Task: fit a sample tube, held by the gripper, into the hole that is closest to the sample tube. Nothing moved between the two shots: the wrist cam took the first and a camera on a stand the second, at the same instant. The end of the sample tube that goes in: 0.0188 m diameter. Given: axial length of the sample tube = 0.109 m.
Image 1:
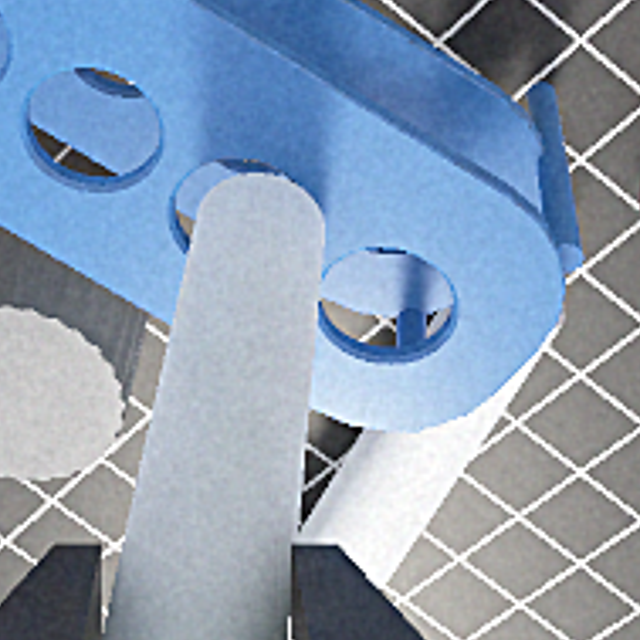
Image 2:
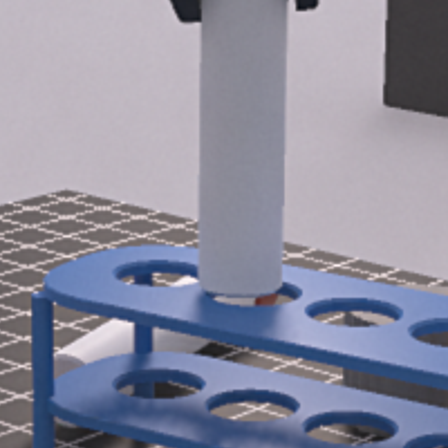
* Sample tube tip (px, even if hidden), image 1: [261, 223]
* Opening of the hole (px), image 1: [240, 219]
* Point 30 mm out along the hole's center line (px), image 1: [214, 361]
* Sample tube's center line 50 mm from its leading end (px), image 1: [219, 487]
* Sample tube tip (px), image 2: [239, 287]
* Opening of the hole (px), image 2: [254, 291]
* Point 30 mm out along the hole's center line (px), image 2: [256, 160]
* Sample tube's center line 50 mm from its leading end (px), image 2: [243, 65]
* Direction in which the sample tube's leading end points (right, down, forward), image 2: [-0.03, 0.96, 0.29]
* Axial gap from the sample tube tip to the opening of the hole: 1.2 mm
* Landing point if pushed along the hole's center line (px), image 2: [239, 292]
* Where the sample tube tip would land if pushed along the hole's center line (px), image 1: [261, 218]
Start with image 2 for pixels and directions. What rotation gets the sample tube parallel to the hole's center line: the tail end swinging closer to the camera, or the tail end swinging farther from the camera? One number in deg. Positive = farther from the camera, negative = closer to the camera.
0
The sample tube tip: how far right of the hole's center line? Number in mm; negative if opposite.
-3.2
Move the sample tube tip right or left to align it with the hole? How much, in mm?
Right, 3.2 mm
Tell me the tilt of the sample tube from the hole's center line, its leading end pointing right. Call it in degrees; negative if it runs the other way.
0
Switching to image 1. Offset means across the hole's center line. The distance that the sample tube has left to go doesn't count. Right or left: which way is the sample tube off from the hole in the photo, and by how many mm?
Right, 3.1 mm
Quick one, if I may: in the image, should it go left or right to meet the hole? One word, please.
left
